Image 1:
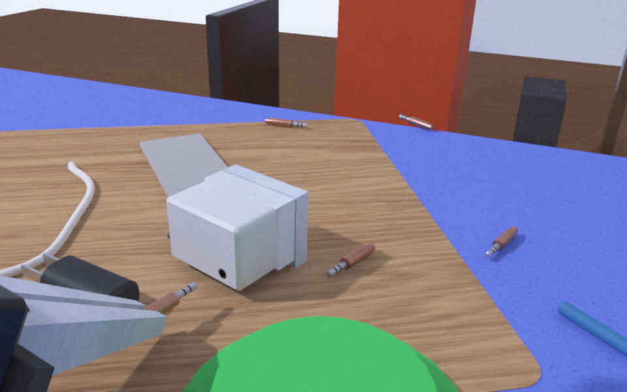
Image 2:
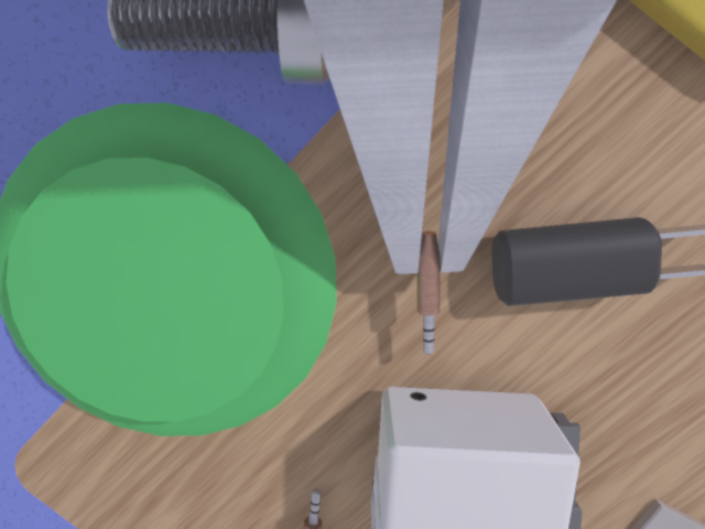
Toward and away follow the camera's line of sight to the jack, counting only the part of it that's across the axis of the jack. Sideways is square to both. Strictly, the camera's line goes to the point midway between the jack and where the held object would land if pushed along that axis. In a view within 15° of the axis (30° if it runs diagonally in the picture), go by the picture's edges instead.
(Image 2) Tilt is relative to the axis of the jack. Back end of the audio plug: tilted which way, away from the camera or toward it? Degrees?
Toward the camera, 3.4°
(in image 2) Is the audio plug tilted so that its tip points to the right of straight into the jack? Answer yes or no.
yes
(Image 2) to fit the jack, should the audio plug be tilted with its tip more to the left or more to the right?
left
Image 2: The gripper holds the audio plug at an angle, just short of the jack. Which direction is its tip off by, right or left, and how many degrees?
Right, 4.8 degrees
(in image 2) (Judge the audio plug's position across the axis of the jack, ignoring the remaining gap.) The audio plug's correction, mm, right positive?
-1.9 mm
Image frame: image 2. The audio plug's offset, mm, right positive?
1.9 mm
